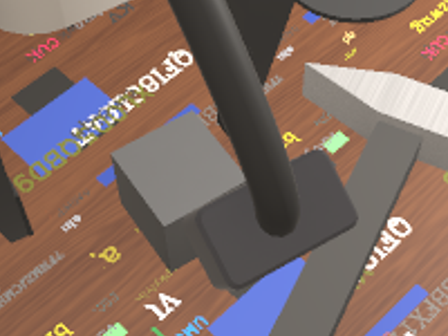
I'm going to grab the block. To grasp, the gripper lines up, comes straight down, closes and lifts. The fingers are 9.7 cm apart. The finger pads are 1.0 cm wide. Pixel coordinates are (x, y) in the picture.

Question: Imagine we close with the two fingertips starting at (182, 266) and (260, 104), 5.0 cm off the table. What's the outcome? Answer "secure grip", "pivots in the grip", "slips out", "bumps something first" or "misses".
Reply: misses
